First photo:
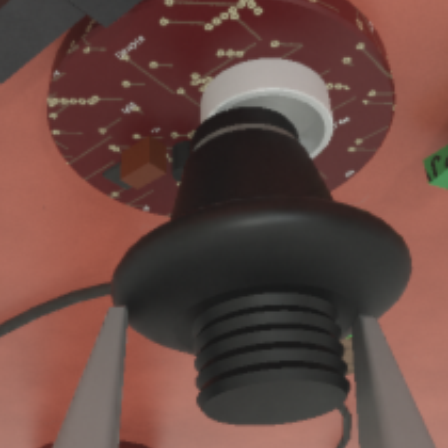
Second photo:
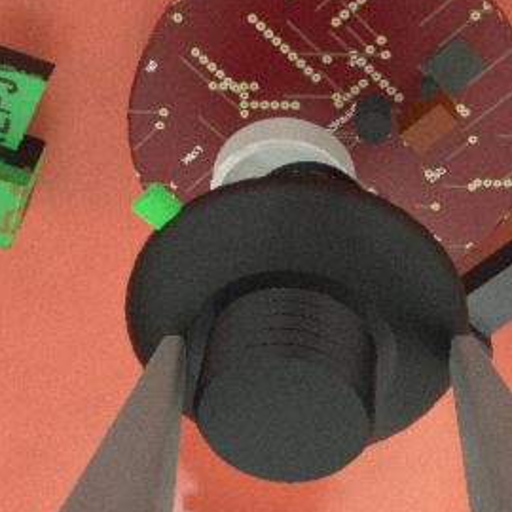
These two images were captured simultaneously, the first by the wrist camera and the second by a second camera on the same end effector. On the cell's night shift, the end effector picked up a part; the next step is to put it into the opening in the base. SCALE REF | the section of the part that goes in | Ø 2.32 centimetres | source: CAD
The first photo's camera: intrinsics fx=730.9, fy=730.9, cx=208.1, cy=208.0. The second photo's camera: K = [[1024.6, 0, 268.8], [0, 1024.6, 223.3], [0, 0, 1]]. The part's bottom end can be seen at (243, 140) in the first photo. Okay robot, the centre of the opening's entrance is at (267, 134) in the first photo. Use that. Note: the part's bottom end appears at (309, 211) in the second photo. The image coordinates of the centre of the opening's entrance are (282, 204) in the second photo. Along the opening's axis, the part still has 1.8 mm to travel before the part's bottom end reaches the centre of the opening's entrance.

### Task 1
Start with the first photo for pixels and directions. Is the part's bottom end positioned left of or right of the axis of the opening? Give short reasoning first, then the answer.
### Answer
Tip at (243, 140), opening at (267, 134)
Gap along the axis ≈ 1.8 mm
Pushed straight in, it lands at (243, 133)
Its miss has a component of 23.9 px left
Scale that way ≈ 4.68 px/mm
Offset = 23.9 / 4.68 = 5.1 mm
So: left
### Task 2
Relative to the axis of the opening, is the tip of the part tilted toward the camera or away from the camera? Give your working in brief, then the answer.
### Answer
If it were straight, the part would be seen about 51° from end-on
It's seen about 53° from end-on
Its back end leans 53 - 51 = 2° away from the camera, so its tip points toward the camera
So: toward
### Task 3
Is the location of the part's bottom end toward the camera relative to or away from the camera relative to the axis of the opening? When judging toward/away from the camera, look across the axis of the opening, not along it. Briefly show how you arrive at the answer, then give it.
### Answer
The first photo: tip at (243, 140), opening at (267, 134)
The second photo: tip at (309, 211), opening at (282, 204)
Let g be the gap along the axis, d the offset away from the first photo's camera, and s the offset to the right in the first photo
s ≈ -5.1 mm
In the first photo it looks 0.6 mm out along the axis: 0.77 g + 0.64 d + 0.01 s = 0.6
In the second photo it looks 0.9 mm out along the axis: 0.55 g - 0.81 d + 0.2 s = 0.9
Solving: g = 1.8 mm, d = -1.1 mm
So: toward
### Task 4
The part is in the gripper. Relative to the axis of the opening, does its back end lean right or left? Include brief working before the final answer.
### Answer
Tip at (243, 140)
50 mm back along its center line: (269, 365)
If it were straight, that would be at (258, 363)
The difference has a component of 11.0 px right
At about 5.72 px/mm, that's 11.0 / 5.72 = 1.9 mm
Its back end leans asin(1.9 / 50) = 2° that way, so its tip points left
So: right
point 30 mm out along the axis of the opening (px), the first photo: (278, 255)
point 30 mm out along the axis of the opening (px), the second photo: (274, 302)
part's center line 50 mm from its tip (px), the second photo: (286, 389)
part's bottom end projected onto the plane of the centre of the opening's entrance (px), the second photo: (309, 205)
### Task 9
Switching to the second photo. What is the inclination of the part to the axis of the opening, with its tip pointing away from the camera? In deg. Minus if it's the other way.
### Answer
1
